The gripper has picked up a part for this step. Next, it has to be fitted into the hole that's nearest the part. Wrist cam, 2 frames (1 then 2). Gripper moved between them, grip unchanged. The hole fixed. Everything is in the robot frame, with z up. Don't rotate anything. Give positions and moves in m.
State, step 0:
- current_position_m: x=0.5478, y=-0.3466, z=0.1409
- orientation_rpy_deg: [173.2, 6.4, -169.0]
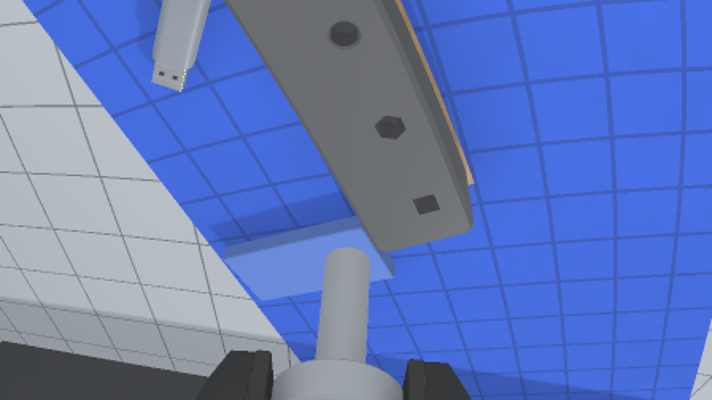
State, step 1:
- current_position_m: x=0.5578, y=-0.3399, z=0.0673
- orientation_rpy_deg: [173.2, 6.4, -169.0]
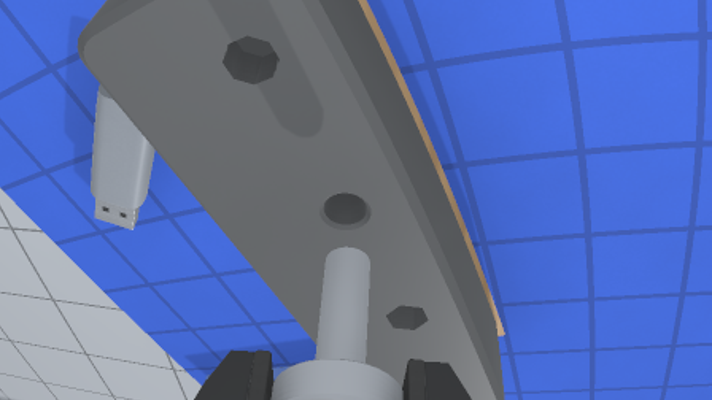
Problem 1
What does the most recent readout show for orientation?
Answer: [173.2, 6.4, -169.0]

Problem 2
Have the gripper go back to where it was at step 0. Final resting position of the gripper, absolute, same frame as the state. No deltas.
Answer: x=0.5478, y=-0.3466, z=0.1409
